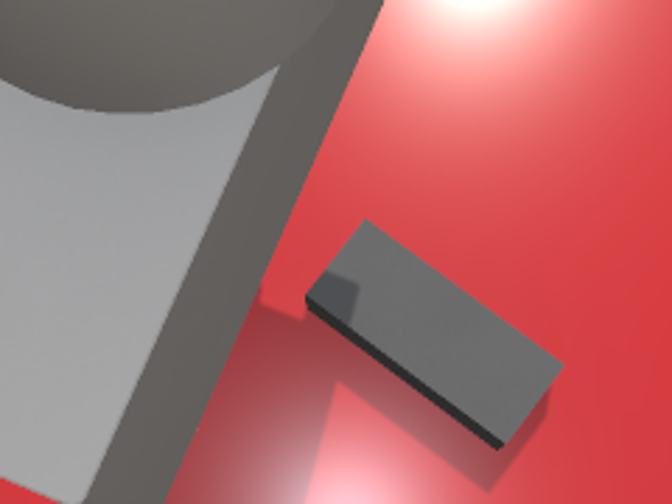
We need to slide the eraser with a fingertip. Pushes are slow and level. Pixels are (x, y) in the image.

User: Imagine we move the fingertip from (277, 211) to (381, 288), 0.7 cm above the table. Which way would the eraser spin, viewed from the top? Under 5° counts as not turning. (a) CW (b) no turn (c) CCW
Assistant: b
